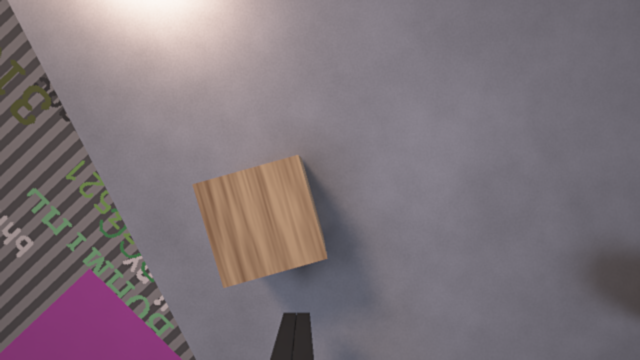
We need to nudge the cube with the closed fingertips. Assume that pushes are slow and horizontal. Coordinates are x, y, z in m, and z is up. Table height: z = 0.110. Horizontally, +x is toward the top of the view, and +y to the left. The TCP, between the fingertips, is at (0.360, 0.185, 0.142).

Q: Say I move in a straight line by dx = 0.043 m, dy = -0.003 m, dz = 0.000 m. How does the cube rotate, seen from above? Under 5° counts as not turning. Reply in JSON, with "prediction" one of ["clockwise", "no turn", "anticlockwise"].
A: {"prediction": "anticlockwise"}

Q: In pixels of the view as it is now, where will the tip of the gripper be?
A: (303, 222)

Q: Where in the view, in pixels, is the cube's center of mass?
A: (268, 213)

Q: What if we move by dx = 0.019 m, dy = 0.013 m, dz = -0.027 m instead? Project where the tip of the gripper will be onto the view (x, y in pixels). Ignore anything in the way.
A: (273, 259)
